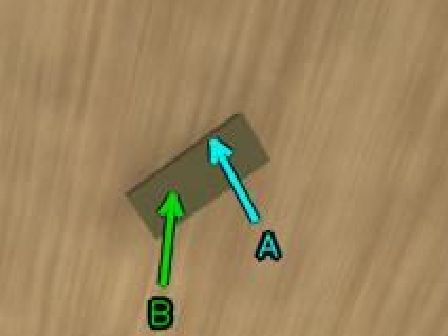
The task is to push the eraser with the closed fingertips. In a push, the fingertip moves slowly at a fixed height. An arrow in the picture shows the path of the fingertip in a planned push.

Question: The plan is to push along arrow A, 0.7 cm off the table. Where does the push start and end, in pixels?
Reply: From [255, 219] to [213, 142]

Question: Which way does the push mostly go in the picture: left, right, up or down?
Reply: up

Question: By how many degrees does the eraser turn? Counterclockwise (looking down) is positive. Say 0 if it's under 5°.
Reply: 47
